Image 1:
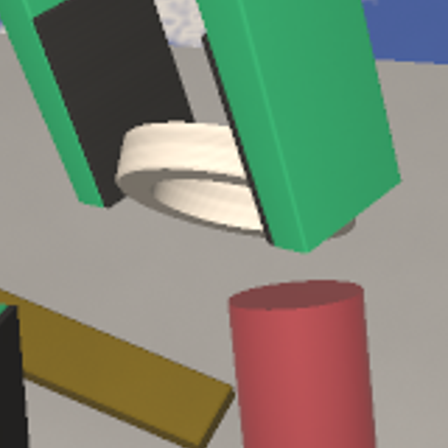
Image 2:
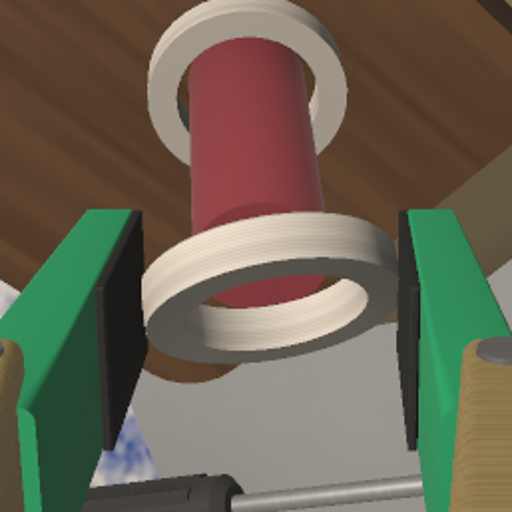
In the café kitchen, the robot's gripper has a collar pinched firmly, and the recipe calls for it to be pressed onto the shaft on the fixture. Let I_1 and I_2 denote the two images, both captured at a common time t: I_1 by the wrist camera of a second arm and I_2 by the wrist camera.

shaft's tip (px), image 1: [295, 294]
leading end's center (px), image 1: [235, 206]
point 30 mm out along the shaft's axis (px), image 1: [272, 53]
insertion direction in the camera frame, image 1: [0.07, 0.97, 0.23]
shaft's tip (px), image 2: [262, 258]
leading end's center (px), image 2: [268, 270]
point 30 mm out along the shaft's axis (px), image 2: [278, 435]
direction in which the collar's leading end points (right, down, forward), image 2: [-0.18, -0.89, 0.42]
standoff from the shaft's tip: 12.5 mm
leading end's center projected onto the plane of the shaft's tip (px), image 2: [262, 205]
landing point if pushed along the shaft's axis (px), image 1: [246, 307]

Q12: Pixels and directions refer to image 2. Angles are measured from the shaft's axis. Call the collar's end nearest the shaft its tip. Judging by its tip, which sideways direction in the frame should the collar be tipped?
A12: Right

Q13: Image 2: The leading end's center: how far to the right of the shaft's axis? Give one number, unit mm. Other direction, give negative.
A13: 0.6

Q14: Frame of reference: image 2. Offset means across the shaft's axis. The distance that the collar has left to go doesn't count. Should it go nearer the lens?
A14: No

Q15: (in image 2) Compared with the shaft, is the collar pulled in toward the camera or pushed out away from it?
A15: Pulled in

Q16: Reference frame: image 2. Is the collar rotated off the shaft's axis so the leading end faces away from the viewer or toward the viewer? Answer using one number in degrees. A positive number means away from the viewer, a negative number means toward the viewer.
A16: -27
